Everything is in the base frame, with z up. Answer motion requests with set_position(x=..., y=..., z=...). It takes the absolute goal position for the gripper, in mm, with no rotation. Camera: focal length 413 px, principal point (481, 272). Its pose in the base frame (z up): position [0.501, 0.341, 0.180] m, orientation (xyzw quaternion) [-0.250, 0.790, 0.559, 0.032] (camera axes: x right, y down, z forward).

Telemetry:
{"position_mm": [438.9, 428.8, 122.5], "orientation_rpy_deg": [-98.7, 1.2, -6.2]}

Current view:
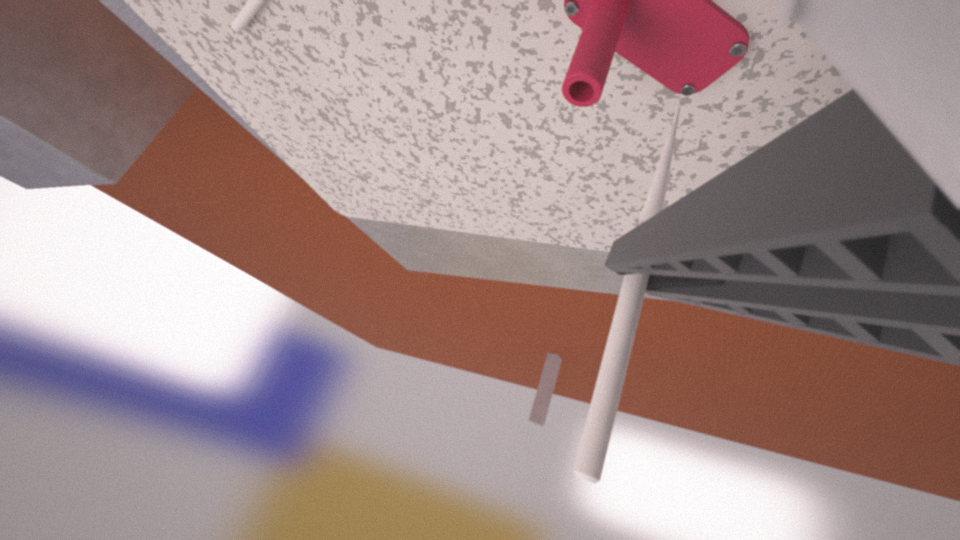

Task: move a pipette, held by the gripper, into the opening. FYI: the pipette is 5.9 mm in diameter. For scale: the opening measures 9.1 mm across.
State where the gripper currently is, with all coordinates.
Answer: [438.9, 428.8, 122.5]
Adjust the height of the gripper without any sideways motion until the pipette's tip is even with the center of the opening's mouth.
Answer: set_position(x=438.9, y=428.8, z=118.9)
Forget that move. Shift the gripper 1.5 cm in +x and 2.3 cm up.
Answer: set_position(x=453.9, y=428.8, z=145.5)
